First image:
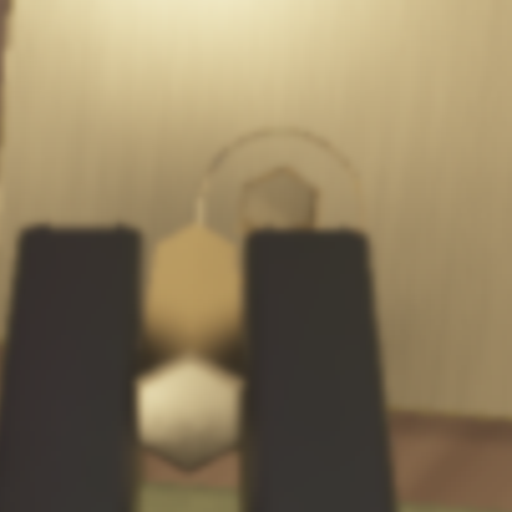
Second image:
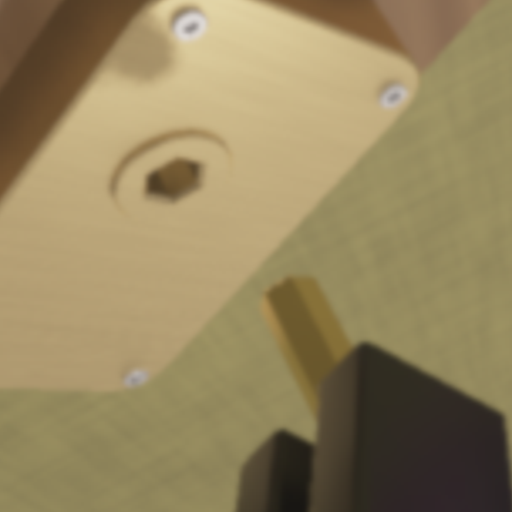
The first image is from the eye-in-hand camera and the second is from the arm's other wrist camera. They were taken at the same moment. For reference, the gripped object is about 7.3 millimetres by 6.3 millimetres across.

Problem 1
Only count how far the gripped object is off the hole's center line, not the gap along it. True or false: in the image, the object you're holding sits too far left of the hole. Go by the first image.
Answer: True
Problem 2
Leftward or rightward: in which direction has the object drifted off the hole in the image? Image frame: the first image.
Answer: Leftward
